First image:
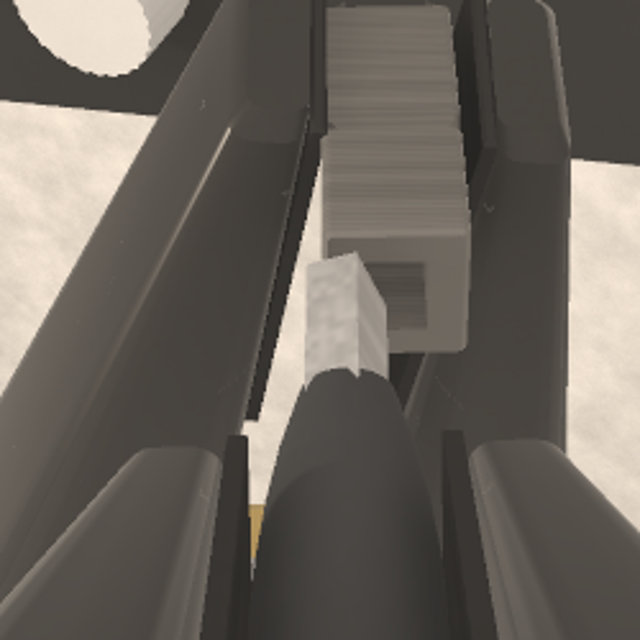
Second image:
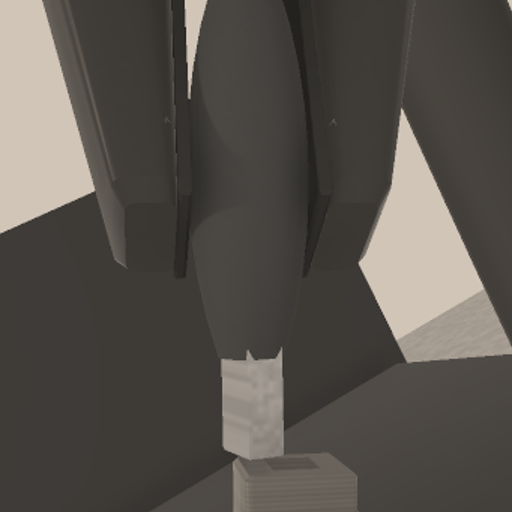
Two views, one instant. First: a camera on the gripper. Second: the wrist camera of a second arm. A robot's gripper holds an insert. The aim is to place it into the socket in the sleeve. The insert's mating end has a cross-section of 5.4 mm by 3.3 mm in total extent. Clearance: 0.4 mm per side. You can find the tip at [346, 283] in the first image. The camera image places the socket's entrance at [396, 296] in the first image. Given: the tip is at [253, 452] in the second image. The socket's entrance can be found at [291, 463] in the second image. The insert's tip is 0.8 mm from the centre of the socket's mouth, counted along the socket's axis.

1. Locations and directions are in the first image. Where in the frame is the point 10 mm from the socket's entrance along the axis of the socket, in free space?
[402, 426]
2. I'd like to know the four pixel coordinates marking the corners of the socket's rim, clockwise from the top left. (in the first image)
[363, 263], [429, 261], [427, 329], [364, 330]
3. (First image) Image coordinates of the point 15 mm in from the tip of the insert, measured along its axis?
[348, 498]
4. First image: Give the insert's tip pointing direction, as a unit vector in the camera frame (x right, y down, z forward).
[-0.01, -0.62, 0.78]
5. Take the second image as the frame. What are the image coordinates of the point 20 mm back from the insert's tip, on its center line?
[248, 223]
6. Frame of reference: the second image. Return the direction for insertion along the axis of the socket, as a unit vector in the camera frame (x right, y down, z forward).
[0.02, 1.00, -0.02]
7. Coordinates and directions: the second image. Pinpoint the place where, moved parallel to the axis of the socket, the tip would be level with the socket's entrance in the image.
[253, 461]
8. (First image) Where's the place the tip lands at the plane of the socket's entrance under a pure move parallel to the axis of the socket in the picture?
[346, 274]
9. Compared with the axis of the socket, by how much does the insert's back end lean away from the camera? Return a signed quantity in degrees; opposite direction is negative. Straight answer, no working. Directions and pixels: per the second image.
-3
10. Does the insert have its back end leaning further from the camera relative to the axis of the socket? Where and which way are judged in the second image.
no
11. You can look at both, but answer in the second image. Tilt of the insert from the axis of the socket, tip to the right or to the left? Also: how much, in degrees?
0°
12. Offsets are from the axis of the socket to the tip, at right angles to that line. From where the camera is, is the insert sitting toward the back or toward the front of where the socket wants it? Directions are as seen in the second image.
back
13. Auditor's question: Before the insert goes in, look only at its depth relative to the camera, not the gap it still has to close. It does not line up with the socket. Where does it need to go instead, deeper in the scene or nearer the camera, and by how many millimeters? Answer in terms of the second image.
Nearer the camera, 1.7 mm
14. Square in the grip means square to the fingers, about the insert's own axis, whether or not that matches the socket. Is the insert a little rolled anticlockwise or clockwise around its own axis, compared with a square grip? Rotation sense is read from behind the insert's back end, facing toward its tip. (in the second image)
anticlockwise
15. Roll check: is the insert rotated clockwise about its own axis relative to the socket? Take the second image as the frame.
no
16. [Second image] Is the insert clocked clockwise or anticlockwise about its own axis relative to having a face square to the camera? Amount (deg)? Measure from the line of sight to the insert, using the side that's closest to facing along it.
26° anticlockwise
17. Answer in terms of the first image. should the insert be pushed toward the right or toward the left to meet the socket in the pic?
toward the right
